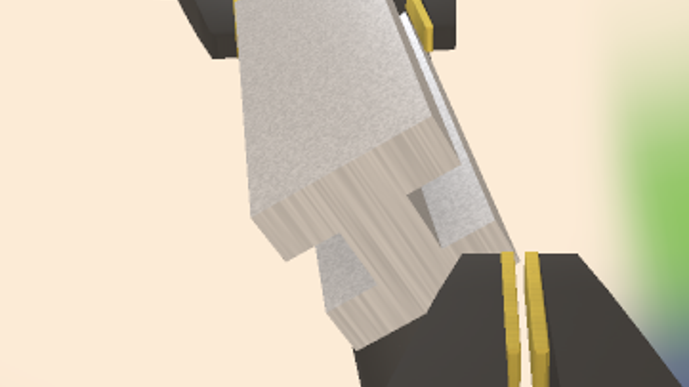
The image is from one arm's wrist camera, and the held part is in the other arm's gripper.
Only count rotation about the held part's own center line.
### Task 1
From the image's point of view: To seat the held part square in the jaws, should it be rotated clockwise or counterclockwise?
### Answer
Clockwise

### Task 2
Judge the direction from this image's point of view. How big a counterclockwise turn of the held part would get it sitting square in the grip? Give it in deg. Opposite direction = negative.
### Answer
-29

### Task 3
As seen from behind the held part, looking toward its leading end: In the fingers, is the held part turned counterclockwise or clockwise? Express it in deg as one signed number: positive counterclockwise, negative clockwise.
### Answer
-29

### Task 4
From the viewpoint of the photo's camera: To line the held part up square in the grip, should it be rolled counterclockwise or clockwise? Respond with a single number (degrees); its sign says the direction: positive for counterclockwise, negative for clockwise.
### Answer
-29
